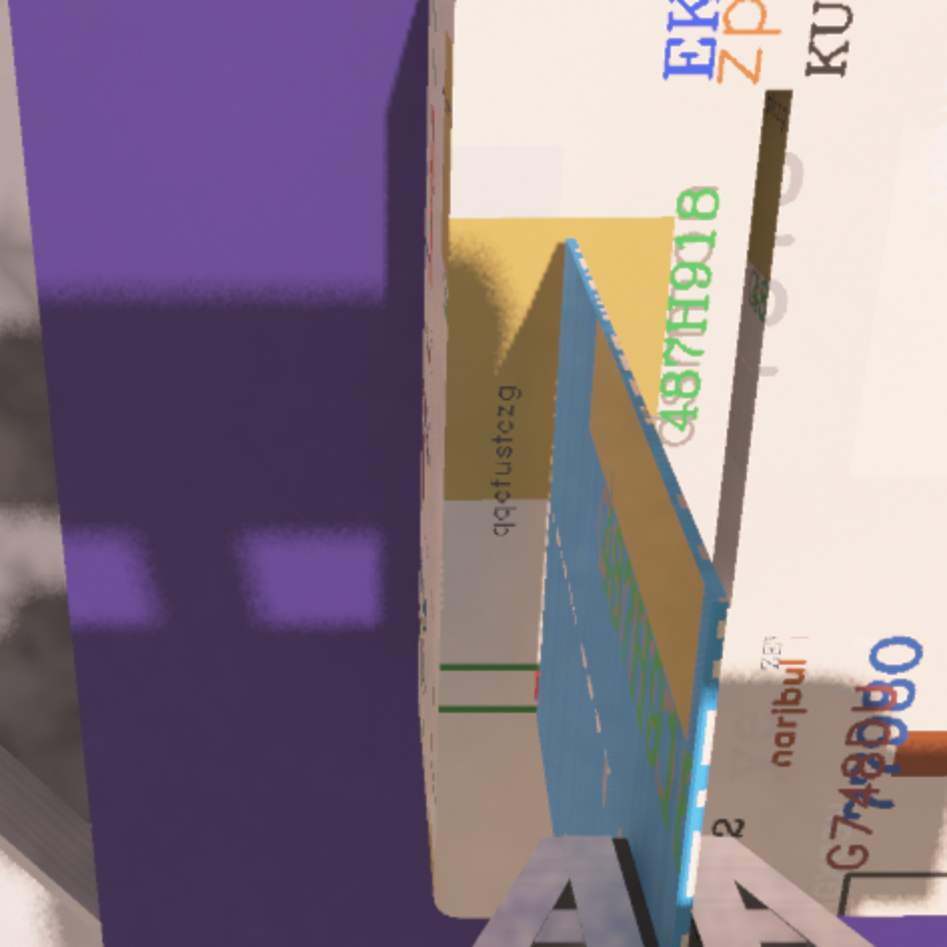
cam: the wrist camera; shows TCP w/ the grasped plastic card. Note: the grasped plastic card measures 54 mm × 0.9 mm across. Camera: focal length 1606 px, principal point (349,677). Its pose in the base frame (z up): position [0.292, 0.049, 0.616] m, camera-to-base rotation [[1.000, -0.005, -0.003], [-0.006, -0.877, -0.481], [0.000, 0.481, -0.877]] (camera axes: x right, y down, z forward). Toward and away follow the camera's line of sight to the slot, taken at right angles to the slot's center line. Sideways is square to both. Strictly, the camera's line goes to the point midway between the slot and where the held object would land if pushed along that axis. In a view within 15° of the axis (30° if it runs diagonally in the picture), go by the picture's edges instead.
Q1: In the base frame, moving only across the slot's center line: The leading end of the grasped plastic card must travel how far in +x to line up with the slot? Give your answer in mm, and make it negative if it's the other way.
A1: 19.9
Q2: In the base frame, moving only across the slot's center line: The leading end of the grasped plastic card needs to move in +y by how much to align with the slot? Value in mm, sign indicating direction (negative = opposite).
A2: 12.4
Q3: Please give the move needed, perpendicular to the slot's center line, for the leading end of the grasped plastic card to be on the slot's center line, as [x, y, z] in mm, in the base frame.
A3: [19.9, 12.4, 0.0]
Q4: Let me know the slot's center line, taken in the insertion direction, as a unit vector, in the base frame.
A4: [0.00, 0.00, -1.00]
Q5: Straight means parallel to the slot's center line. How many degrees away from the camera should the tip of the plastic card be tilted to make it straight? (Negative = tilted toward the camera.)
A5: -2°
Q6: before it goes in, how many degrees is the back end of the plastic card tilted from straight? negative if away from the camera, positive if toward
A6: +2°
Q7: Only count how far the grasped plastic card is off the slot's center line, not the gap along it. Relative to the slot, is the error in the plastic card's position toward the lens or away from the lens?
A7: Away from the lens
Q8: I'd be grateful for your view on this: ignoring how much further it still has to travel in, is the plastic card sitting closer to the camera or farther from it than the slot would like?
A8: farther
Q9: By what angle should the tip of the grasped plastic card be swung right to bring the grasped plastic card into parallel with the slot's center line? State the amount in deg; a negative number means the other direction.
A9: -1
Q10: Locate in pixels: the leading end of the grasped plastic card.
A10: (554,495)
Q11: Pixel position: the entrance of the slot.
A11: (746,369)
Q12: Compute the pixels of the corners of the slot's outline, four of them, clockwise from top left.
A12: (765,88), (793,88), (730,608), (706,608)
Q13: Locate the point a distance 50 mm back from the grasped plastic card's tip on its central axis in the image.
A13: (605,723)
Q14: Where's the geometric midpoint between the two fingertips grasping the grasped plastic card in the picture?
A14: (634,870)
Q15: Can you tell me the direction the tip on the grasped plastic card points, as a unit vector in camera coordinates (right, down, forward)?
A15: [0.03, -0.46, 0.89]
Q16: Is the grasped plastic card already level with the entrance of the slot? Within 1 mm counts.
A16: no
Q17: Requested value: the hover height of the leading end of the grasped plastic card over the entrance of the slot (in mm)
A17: 4.0 mm
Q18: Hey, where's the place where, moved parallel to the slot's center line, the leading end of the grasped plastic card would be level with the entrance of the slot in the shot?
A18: (550,481)
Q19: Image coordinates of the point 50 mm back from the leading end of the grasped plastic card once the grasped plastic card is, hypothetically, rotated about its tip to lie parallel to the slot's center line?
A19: (625,737)
